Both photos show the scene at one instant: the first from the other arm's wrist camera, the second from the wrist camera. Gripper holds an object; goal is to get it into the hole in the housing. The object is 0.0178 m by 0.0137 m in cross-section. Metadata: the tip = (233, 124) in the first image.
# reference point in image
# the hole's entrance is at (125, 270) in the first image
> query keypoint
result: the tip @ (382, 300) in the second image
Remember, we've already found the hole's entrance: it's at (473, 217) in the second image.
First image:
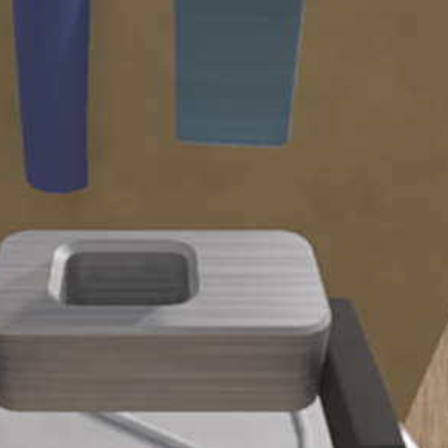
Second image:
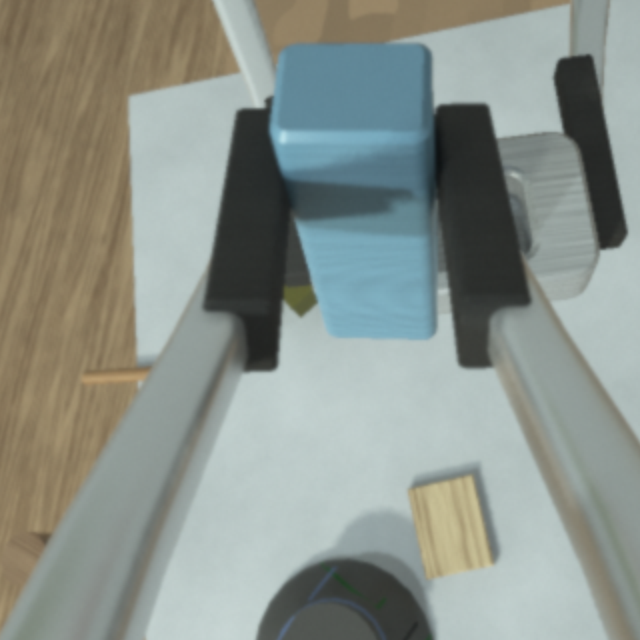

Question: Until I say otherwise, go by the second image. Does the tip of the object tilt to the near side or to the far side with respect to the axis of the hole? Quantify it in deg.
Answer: near side, 9.3°
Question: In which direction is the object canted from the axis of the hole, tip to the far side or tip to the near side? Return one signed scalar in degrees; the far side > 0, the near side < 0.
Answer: -9.3
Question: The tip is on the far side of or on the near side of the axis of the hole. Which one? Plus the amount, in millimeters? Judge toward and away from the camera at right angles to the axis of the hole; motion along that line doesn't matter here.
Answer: near side, 18.0 mm
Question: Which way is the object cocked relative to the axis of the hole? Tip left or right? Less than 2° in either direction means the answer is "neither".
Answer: neither
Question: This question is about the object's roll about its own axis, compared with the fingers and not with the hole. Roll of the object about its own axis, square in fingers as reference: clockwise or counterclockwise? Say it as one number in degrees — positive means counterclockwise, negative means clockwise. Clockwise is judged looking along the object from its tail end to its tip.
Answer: -4.1
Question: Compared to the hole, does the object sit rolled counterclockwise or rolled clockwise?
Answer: clockwise
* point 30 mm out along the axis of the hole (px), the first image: (119, 79)
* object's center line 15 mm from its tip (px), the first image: (237, 34)
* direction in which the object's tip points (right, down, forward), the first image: [0.03, 0.67, 0.74]
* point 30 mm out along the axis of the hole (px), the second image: (475, 156)
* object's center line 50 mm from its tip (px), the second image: (358, 133)
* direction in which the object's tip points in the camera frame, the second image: [0.09, 0.52, 0.85]
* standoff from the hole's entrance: 16.5 mm
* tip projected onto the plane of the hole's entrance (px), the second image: (389, 323)
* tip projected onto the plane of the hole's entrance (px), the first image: (227, 216)
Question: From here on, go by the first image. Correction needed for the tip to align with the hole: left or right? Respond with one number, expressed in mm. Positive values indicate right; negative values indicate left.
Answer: -16.7
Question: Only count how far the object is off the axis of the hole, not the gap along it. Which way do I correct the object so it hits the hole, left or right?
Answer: left
